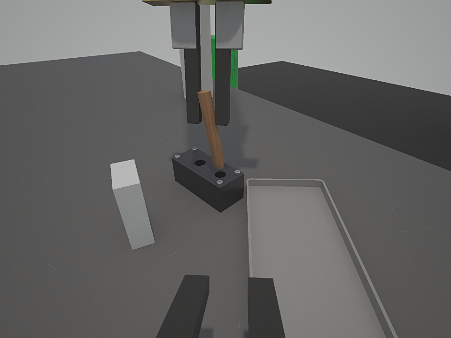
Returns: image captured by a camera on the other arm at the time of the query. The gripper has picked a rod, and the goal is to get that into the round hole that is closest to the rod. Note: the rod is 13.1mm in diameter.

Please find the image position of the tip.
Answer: [220, 167]
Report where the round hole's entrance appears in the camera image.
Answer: [220, 174]
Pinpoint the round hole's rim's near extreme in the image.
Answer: [220, 177]
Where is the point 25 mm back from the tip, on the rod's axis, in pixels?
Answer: [215, 147]
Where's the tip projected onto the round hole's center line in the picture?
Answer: [220, 167]
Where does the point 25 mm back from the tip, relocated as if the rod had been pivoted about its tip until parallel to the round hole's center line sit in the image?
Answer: [219, 148]
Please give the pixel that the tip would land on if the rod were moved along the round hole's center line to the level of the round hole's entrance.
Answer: [220, 174]
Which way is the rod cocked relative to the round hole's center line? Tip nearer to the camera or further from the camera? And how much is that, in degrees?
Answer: 3.4° nearer
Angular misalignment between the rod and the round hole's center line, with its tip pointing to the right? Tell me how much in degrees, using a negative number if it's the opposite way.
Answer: 8.7
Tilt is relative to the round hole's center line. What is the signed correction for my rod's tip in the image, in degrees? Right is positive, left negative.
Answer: -8.7°
